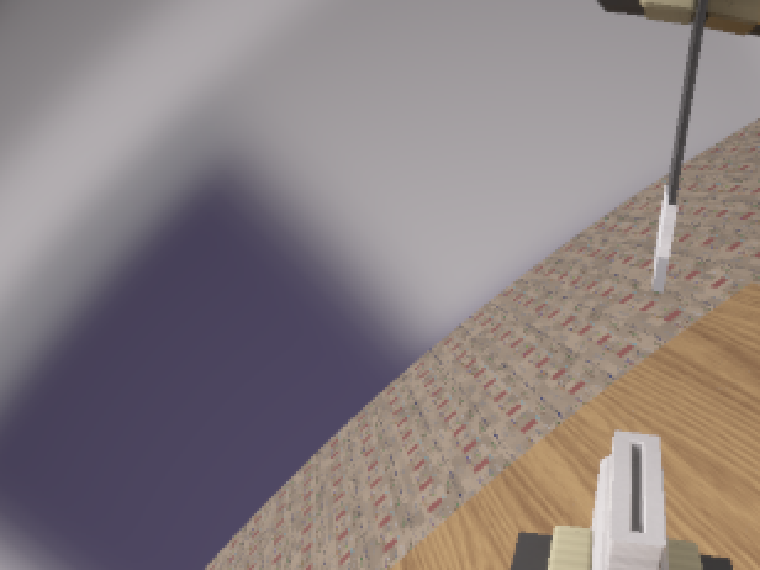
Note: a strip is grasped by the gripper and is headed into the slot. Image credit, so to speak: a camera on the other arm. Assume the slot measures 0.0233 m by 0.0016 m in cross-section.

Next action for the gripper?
Swing the strip's back end 4° towards the camera, pivoting on its tip. Twist it 3° counterclockwise, as seen from its back end. Move the strip 2 mm right and 3 mm towards the camera. Then slide it straight in.
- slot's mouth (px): (637,482)
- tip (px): (658,270)
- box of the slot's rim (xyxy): [631, 441, 644, 531]
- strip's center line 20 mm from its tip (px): (683,115)
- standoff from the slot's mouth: 30 mm
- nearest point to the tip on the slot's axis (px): (672,279)
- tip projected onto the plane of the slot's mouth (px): (626,469)
